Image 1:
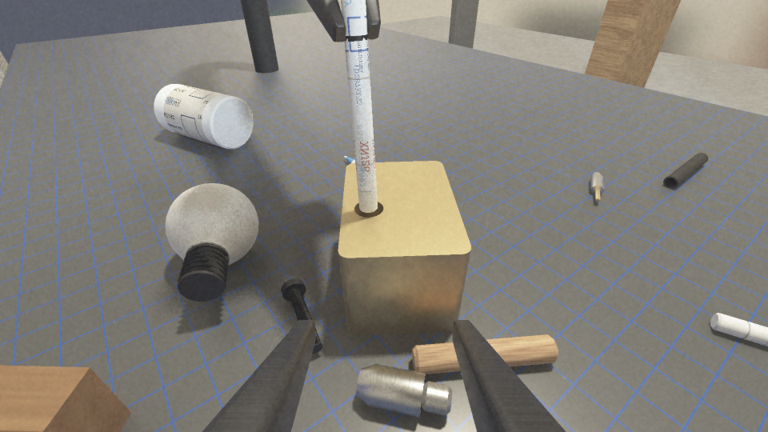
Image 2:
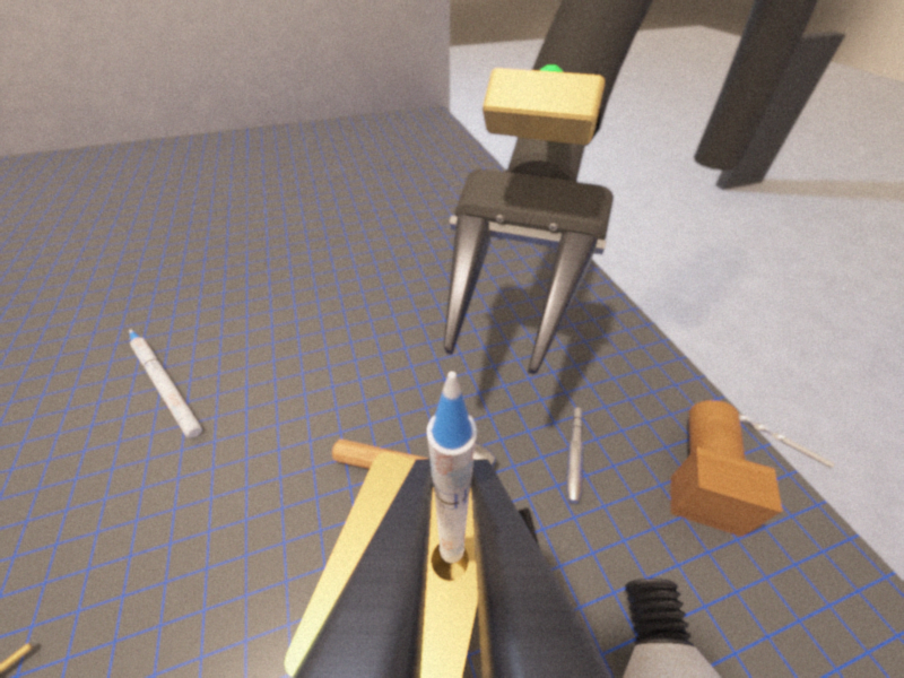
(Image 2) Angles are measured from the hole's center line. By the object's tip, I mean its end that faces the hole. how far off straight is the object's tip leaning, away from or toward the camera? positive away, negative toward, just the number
+5°
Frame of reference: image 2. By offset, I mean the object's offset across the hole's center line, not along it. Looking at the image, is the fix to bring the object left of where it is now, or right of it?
The fix is to bring it left.
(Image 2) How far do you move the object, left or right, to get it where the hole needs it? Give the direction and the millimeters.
1 mm left
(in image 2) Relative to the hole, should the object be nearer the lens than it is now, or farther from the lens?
Nearer
